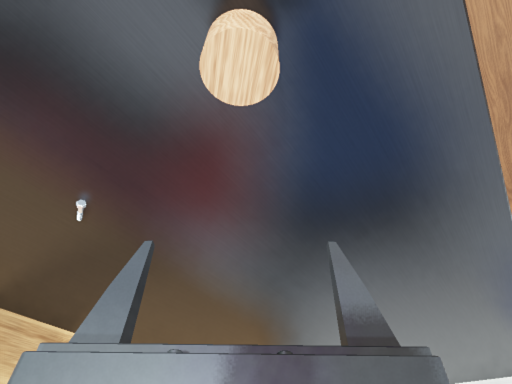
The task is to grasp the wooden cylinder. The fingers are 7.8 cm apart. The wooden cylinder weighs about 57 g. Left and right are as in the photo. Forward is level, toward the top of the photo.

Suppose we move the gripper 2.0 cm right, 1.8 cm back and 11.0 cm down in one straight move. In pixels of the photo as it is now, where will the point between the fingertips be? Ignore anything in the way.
[275, 132]

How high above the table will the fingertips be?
6.5 cm

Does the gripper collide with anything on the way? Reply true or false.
false

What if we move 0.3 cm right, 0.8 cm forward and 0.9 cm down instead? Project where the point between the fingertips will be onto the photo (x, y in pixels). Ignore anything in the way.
[246, 217]

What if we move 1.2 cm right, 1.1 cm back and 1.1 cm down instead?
[266, 238]

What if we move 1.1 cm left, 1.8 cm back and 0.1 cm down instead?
[218, 262]

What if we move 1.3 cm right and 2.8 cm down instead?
[268, 198]
